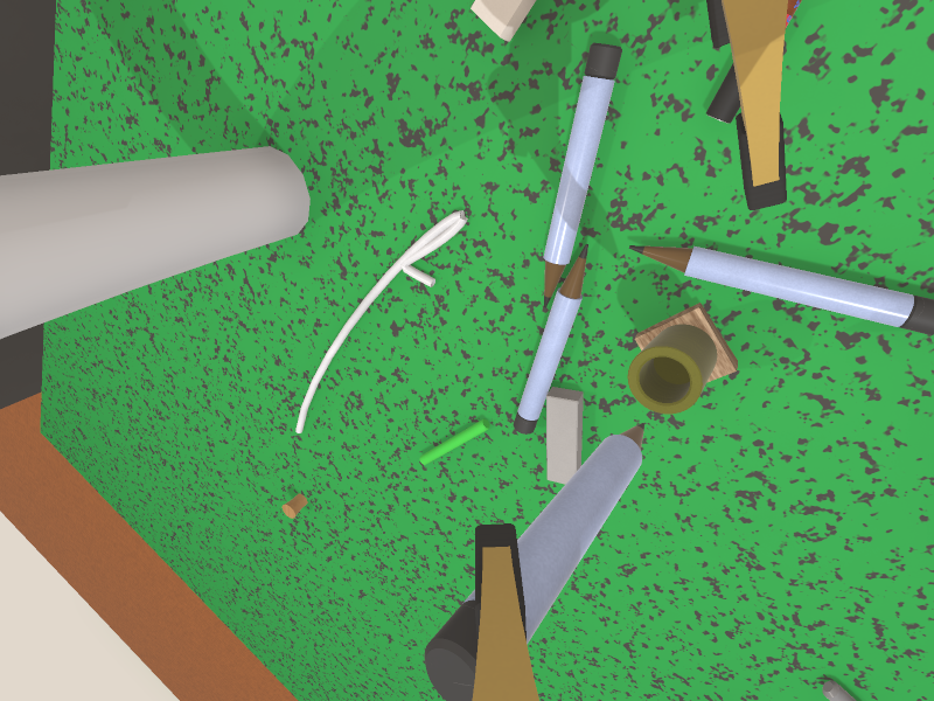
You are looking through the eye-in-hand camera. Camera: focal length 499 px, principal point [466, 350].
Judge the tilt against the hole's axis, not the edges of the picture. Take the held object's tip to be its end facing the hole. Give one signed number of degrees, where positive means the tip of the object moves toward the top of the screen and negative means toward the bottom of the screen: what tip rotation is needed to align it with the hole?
2

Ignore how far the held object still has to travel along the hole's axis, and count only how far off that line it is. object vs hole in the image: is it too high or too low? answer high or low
low

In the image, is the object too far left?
No

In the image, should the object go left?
Yes

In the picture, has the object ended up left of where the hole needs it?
No
